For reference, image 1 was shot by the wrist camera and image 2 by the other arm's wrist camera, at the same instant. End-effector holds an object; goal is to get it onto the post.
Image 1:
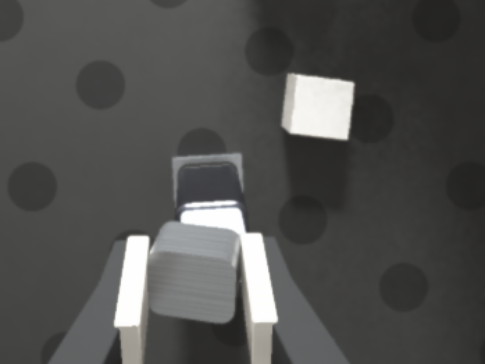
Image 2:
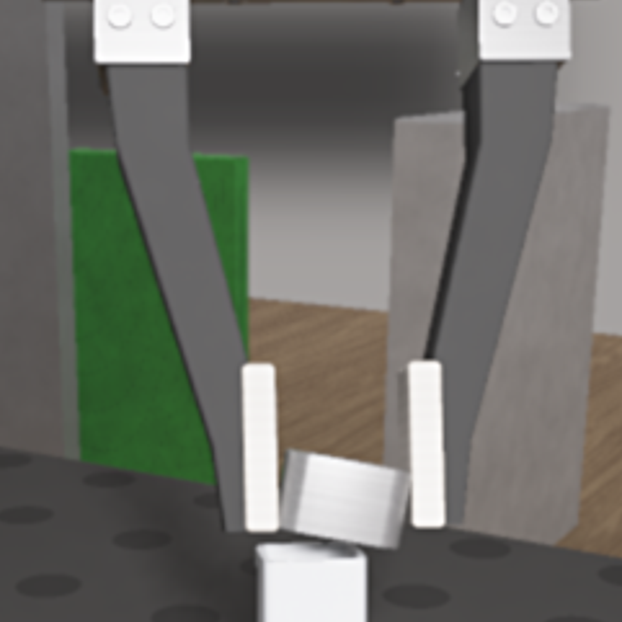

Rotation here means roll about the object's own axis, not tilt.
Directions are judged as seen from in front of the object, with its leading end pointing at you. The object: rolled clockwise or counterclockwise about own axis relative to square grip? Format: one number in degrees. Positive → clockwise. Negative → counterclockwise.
-2
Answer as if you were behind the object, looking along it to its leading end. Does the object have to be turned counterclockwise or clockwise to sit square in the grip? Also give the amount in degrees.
Counterclockwise, 2°
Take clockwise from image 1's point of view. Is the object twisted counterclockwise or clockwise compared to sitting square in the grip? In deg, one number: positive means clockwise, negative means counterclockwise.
2
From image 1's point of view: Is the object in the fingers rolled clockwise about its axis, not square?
Yes
